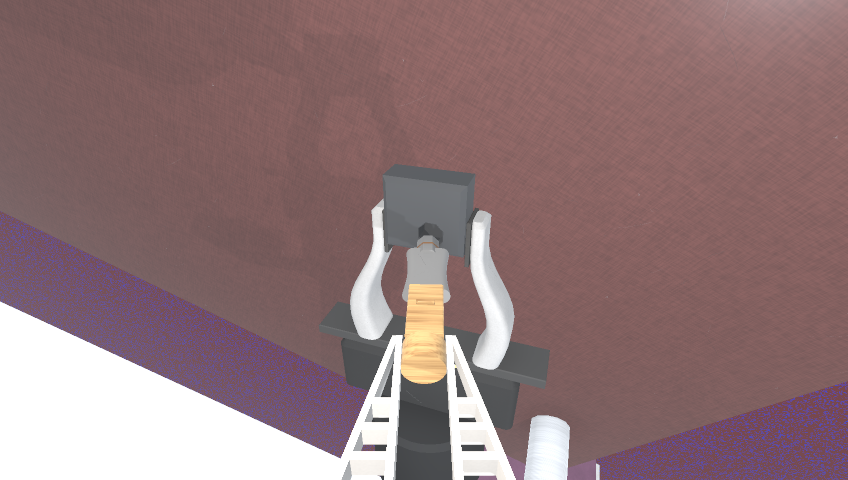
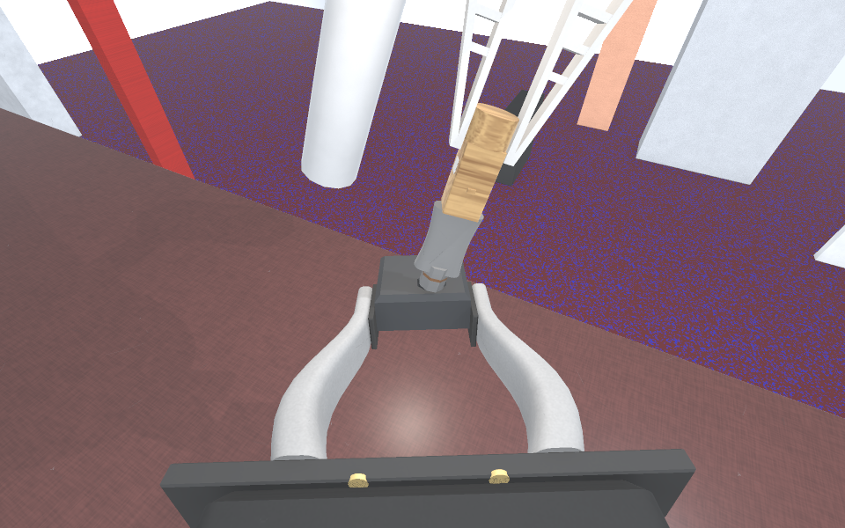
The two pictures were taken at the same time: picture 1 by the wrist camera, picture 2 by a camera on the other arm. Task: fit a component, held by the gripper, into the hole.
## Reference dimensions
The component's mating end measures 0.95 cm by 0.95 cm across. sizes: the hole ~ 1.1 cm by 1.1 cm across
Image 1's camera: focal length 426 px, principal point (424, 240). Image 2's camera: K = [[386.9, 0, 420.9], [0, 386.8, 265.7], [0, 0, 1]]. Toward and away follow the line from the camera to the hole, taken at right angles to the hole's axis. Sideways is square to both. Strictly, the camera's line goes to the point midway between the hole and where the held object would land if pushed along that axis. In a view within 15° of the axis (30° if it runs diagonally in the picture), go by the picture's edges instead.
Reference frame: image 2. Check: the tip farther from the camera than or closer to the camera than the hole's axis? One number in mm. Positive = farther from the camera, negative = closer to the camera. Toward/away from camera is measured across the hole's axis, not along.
-3.9

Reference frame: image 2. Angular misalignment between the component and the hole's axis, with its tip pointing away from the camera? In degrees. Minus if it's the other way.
3.6
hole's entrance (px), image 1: (430, 235)
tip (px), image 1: (428, 244)
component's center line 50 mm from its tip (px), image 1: (425, 325)
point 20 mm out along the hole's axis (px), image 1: (415, 258)
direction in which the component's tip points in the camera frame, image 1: [0.03, -0.56, 0.83]
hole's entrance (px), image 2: (431, 282)
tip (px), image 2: (430, 284)
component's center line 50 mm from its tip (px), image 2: (474, 169)
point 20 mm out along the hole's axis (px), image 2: (431, 239)
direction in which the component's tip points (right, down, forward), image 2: [-0.28, 0.78, 0.56]
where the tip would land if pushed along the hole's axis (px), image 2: (430, 287)
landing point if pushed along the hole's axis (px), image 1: (429, 242)
